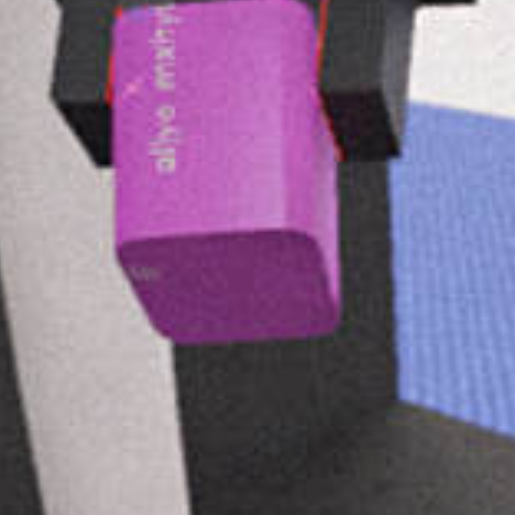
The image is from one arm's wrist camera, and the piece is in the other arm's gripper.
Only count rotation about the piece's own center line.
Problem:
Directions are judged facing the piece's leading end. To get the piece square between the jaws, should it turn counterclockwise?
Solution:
Yes
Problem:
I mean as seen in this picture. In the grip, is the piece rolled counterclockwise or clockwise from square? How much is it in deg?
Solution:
Clockwise, 6°
